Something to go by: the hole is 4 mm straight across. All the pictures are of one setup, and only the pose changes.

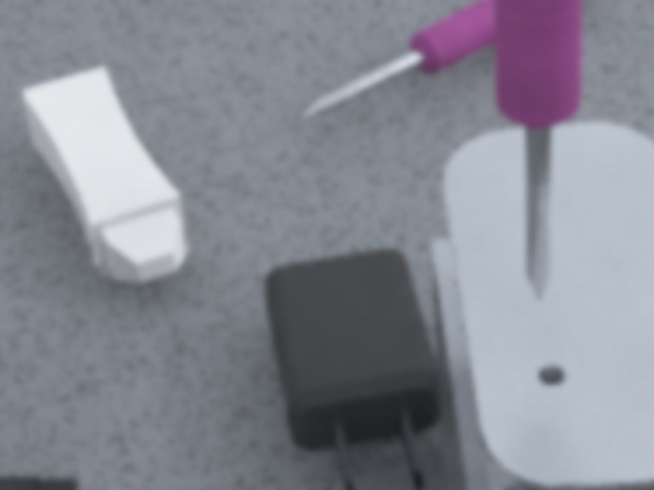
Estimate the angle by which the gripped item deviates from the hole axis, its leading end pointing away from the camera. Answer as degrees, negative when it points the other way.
3
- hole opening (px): [551, 375]

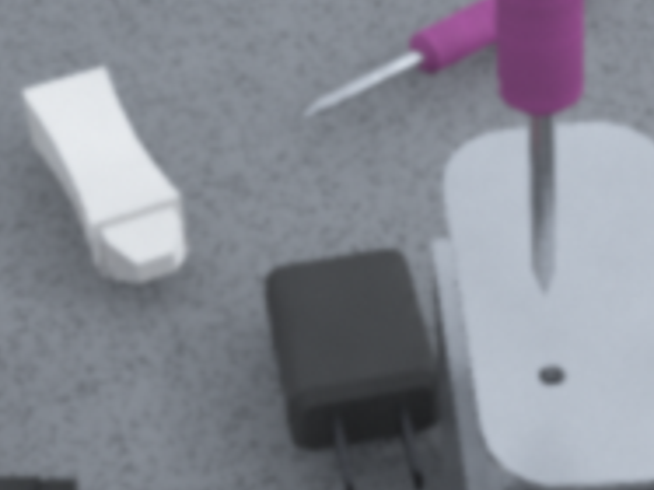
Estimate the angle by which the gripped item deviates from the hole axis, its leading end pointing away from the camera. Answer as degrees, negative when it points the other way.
1
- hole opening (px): [551, 375]

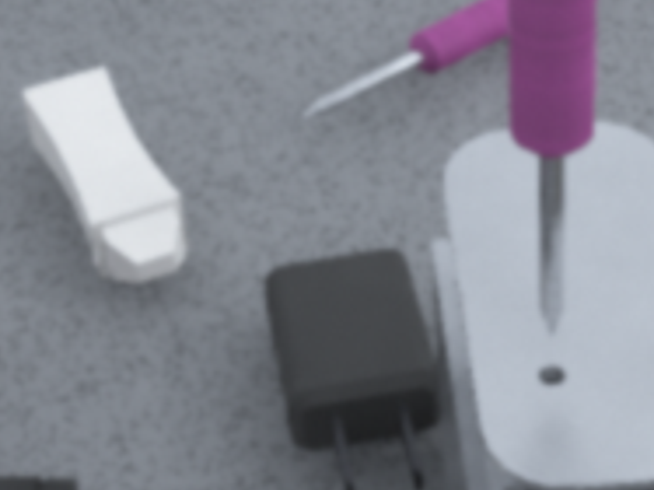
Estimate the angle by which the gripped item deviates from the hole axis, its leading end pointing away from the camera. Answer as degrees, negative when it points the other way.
0
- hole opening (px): [551, 375]

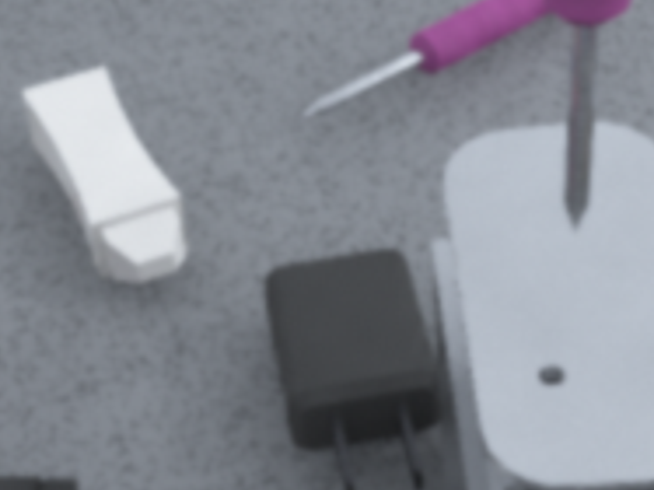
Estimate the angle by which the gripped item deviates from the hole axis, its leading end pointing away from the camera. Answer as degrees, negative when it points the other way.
-2
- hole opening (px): [551, 375]

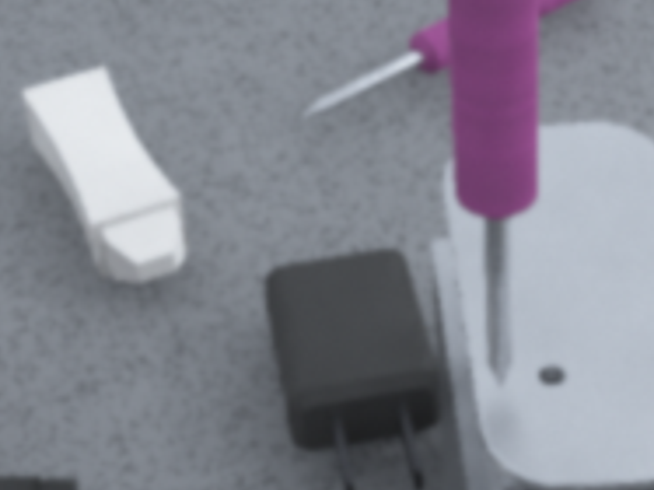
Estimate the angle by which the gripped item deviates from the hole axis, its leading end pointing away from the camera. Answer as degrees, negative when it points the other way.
1
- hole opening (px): [551, 375]

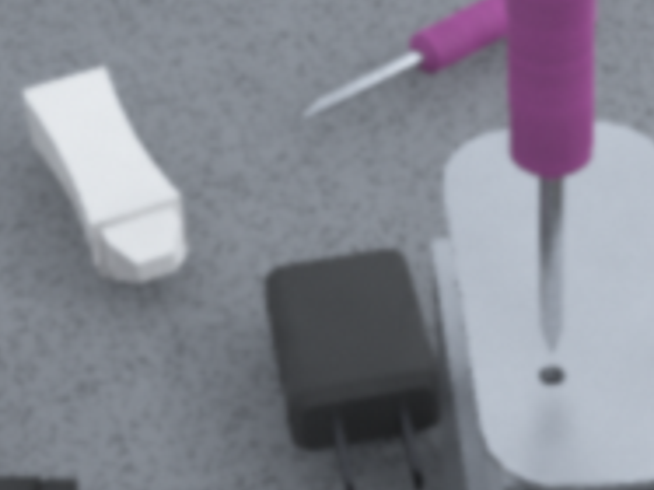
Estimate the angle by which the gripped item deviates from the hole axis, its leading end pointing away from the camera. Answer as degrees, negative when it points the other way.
0
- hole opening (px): [551, 375]

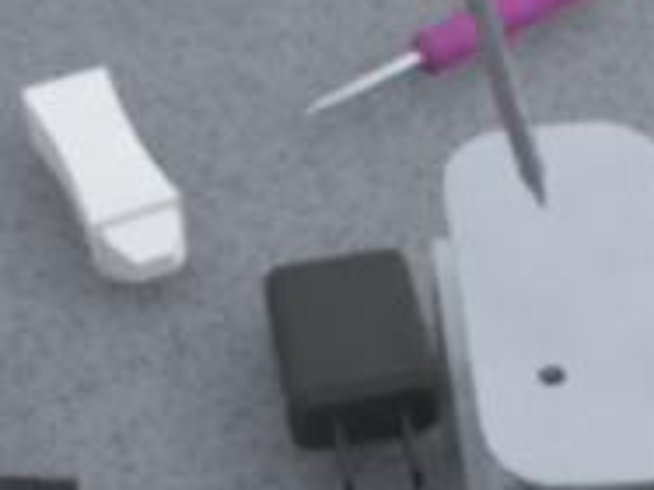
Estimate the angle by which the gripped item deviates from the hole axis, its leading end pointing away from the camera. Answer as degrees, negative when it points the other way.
-9
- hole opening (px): [551, 375]

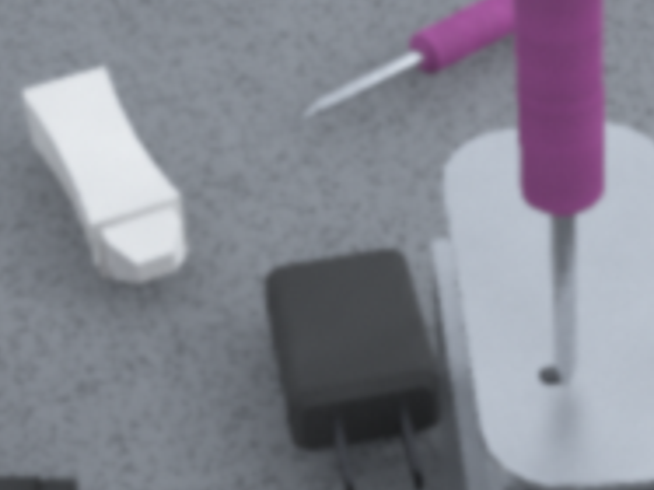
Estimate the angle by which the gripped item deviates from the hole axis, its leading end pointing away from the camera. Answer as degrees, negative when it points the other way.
0
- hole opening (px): [551, 375]
